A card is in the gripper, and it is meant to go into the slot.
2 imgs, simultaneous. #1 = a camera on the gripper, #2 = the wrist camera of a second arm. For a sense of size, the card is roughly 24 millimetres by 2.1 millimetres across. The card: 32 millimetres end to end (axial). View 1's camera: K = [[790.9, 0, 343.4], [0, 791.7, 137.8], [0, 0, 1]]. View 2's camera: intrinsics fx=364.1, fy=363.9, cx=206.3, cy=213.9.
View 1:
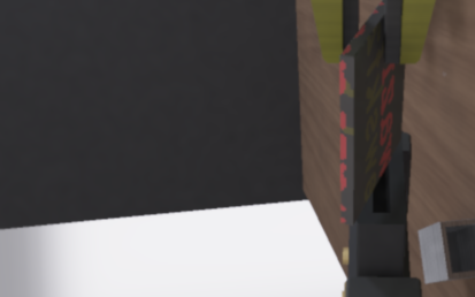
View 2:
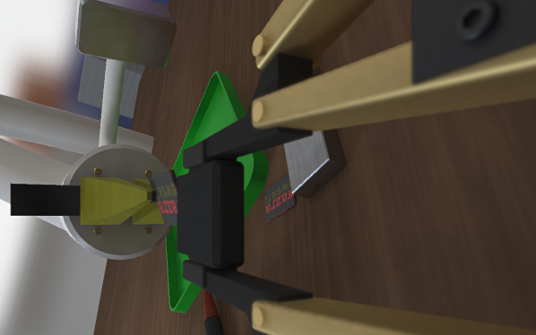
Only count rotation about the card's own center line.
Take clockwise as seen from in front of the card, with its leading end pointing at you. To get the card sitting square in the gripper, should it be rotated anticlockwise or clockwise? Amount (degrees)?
clockwise, 21°
